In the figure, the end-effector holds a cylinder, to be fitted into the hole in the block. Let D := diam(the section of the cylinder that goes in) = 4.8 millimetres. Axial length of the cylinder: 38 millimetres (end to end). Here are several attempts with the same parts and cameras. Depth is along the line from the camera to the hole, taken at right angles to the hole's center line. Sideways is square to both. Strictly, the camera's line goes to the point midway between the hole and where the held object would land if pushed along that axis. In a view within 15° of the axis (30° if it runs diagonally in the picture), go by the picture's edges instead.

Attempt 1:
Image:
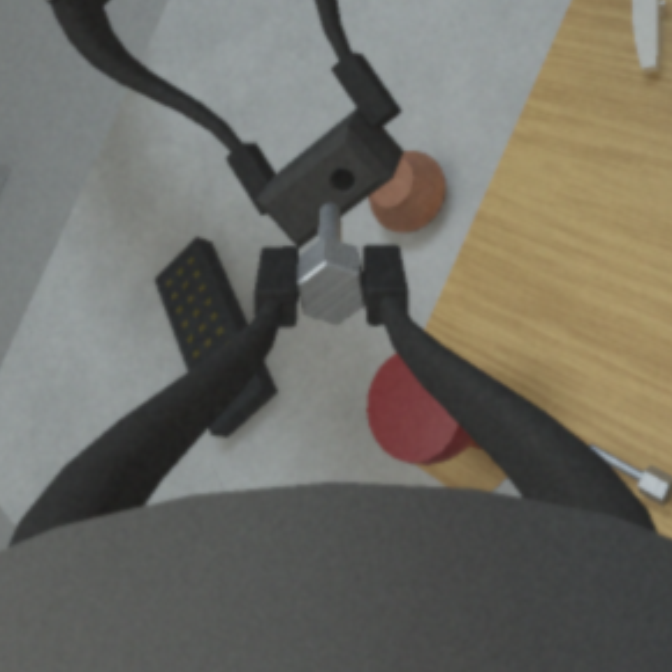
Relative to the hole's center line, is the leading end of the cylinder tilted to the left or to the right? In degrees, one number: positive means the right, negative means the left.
-11

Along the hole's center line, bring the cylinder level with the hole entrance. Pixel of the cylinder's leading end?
(338,198)

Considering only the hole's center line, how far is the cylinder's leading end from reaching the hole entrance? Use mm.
9 mm

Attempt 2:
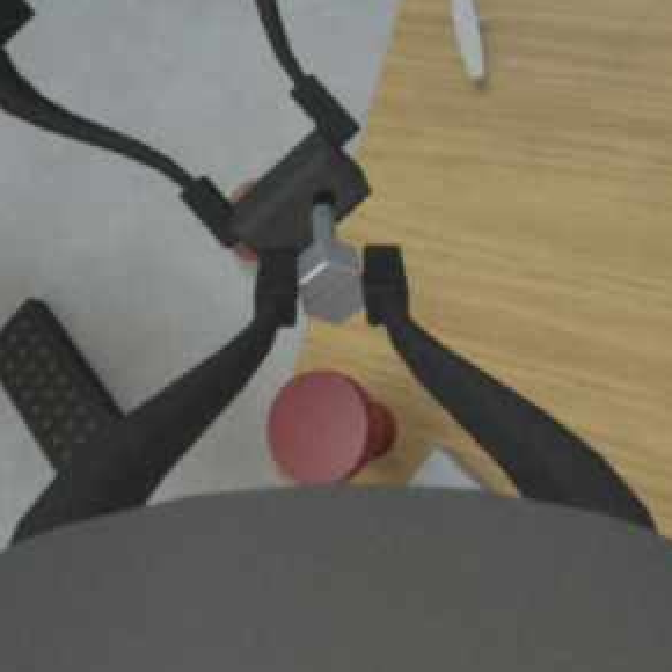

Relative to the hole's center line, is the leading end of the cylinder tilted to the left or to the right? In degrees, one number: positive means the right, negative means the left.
2

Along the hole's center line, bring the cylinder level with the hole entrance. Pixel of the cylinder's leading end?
(319,201)

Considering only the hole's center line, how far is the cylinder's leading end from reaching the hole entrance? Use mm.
8 mm

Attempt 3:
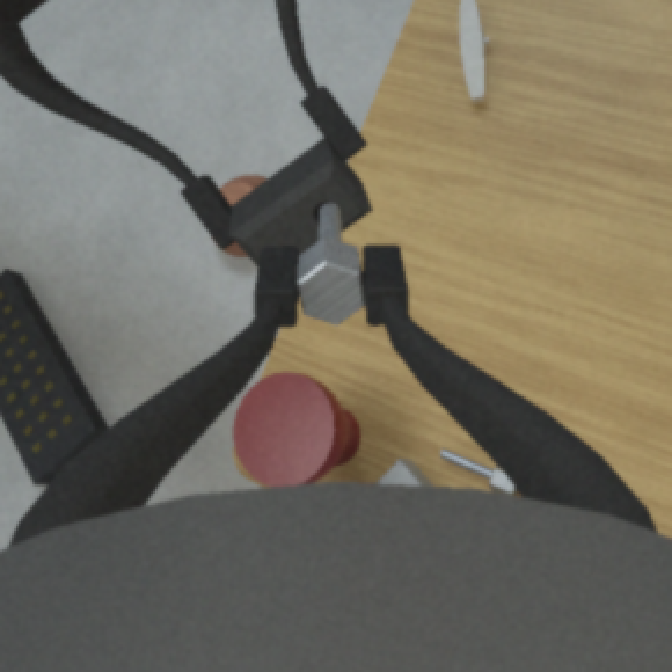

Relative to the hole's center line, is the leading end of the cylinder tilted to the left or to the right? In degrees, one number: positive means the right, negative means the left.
5

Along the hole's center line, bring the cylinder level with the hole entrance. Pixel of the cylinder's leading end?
(327,199)

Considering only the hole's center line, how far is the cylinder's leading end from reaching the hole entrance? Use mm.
8 mm

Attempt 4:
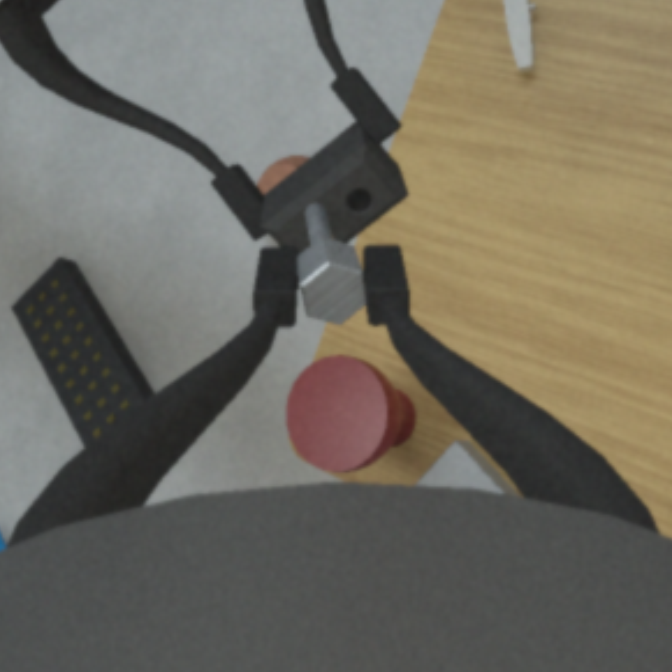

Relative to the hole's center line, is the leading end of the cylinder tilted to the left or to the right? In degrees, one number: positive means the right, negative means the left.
-4

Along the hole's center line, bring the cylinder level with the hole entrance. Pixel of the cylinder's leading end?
(315,211)

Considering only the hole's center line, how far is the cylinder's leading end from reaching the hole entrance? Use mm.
1 mm

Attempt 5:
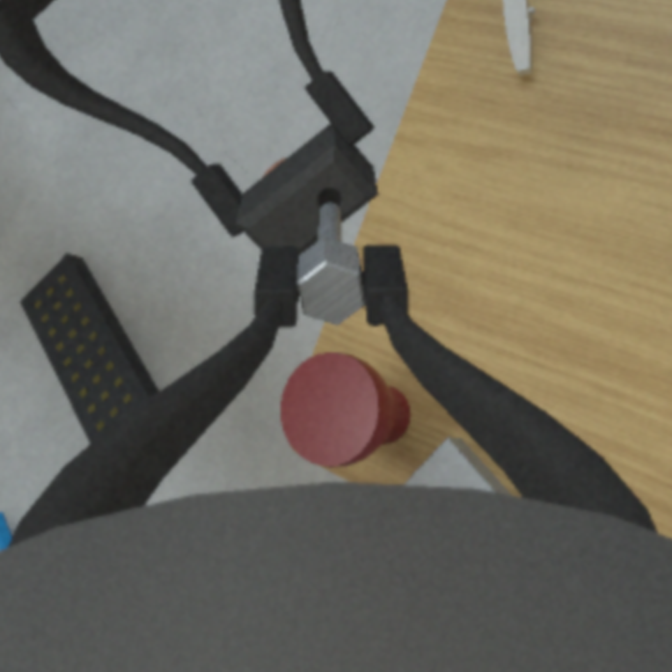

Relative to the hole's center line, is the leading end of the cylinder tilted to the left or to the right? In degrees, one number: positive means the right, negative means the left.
0

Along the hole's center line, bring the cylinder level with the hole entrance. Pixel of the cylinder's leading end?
(329,200)

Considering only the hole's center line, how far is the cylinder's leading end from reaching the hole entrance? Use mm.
7 mm

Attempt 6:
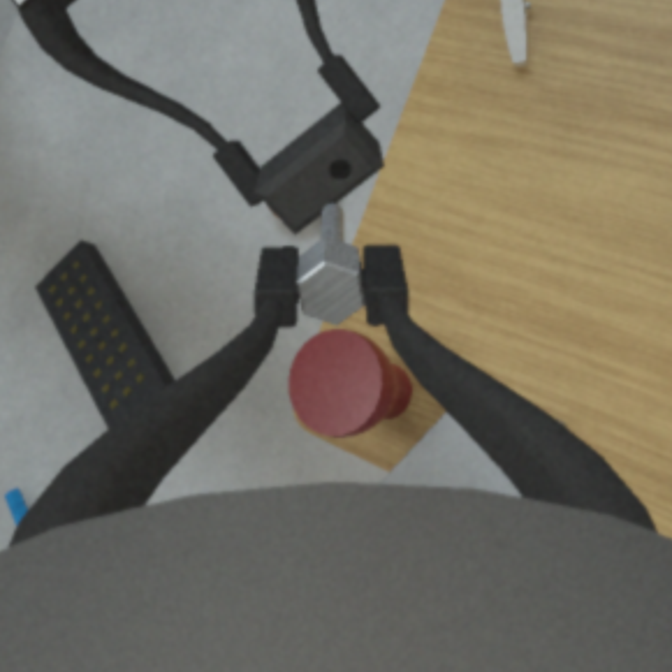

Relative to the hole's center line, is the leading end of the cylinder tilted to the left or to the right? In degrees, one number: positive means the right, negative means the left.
1

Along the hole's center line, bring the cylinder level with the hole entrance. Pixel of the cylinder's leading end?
(331,169)

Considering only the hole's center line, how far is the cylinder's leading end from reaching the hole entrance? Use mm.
28 mm

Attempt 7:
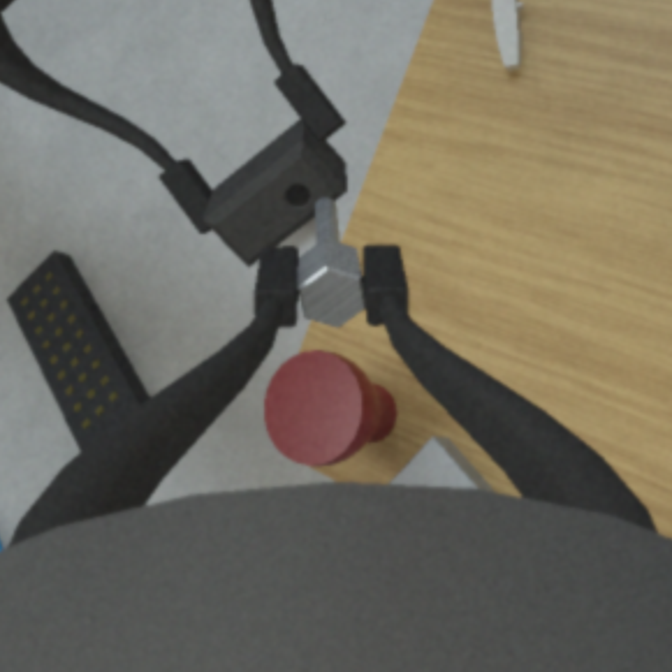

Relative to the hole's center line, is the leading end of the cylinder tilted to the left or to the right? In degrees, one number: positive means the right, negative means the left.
-2

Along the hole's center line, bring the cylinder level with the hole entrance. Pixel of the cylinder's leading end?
(325,200)

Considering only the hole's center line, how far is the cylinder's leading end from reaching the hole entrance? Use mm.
4 mm

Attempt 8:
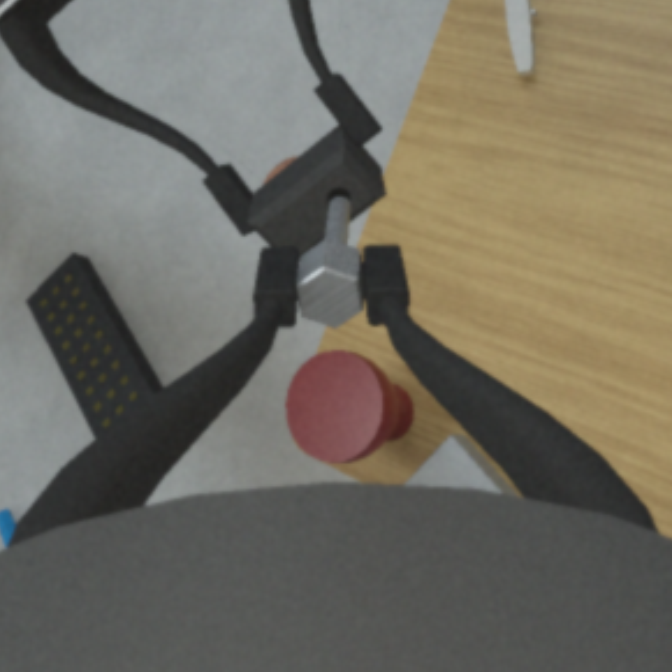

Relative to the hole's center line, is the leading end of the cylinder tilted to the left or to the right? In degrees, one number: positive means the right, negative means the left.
4

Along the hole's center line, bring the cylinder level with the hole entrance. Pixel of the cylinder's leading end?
(339,187)

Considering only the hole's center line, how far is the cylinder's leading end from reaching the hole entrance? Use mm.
12 mm
